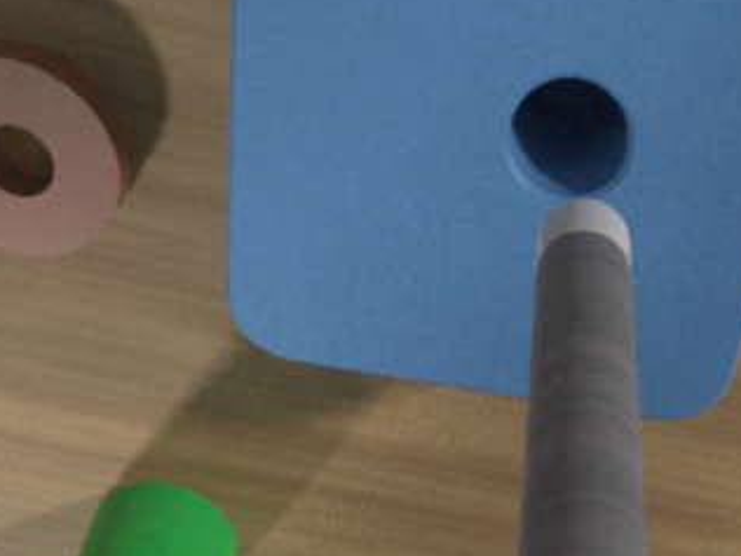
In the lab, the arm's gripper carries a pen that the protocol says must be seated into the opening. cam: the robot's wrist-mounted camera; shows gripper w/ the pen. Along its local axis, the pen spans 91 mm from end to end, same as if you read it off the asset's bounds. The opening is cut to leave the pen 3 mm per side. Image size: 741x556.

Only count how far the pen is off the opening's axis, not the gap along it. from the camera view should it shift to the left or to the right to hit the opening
to the left
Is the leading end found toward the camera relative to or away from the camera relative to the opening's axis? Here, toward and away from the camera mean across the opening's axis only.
Toward
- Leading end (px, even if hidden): [583, 239]
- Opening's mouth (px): [569, 141]
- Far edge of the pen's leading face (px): [582, 273]
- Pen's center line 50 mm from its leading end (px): [582, 491]
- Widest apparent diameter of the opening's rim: 121 px
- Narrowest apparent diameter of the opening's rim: 119 px
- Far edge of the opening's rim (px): [568, 199]
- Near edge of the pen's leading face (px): [583, 204]
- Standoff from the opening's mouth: 34.6 mm
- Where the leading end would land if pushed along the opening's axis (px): [583, 127]
